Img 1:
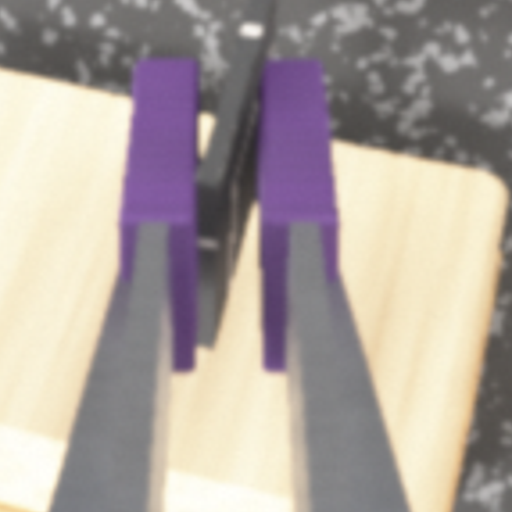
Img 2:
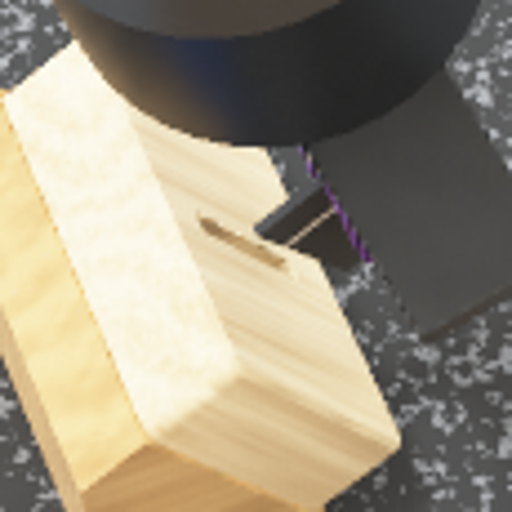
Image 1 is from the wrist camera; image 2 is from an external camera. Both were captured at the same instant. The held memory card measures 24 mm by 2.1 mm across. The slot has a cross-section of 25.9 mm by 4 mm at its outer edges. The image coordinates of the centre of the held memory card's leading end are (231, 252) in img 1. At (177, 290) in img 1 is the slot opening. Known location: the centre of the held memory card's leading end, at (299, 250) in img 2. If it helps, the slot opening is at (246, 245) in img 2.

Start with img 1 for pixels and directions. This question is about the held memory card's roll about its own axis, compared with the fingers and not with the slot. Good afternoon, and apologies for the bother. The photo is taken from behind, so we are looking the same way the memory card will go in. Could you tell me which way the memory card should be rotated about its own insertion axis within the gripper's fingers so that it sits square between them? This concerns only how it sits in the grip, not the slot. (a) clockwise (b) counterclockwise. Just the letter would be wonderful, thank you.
b
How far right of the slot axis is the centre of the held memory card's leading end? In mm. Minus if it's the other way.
6
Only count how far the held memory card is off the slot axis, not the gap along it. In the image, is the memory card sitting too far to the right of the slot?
Yes
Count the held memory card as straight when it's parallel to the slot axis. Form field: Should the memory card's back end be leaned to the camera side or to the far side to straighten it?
The back end should be leaned 4° to the far side.
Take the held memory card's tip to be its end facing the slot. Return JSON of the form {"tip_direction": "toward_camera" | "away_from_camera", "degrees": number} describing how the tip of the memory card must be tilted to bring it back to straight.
{"tip_direction": "toward_camera", "degrees": 4}
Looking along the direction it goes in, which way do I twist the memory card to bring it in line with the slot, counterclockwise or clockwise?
Twist it 2° clockwise.
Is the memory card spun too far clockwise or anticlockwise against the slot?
anticlockwise
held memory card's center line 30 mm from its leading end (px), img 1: (238, 87)
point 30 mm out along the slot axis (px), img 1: (168, 121)
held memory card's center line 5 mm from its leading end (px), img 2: (322, 232)
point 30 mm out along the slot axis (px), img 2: (388, 136)
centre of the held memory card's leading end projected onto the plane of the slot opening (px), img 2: (265, 276)
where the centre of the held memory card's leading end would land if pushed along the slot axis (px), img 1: (231, 288)
